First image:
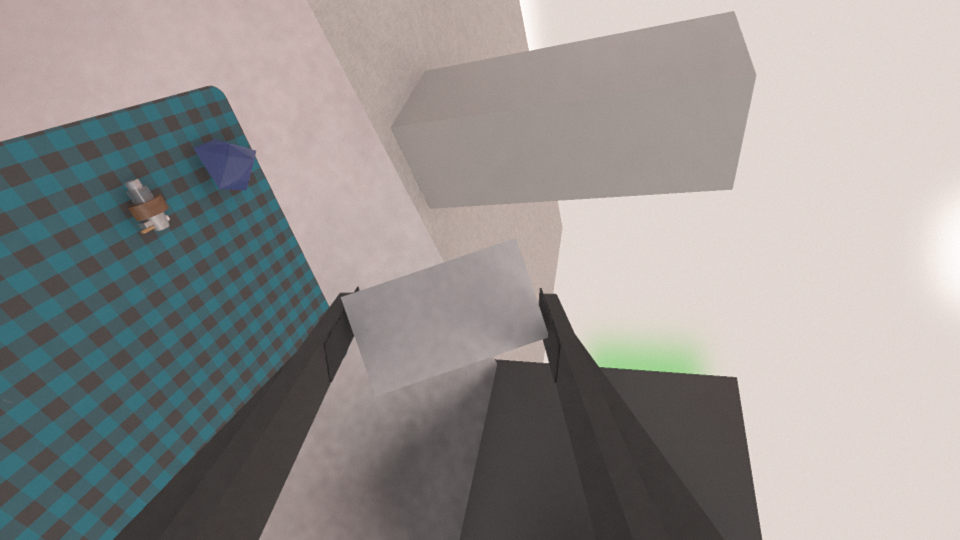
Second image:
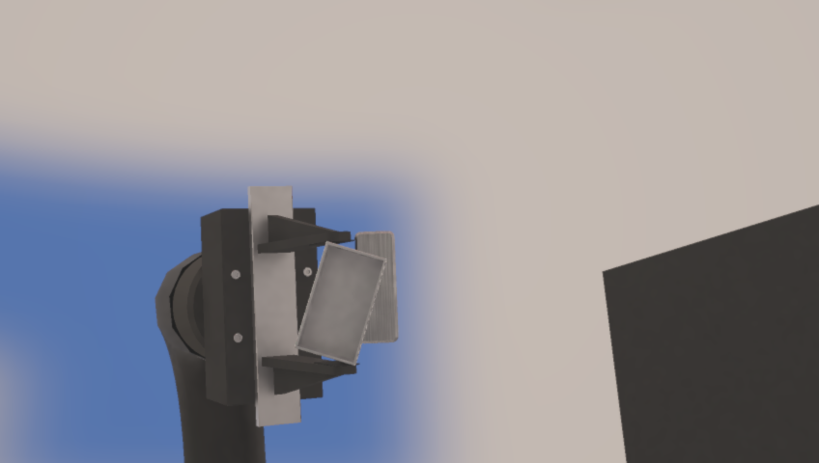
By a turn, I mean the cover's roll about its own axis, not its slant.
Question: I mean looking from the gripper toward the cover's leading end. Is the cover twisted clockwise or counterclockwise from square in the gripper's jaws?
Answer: Counterclockwise
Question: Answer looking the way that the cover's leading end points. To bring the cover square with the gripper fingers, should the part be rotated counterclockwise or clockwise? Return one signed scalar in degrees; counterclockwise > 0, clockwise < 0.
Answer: -19
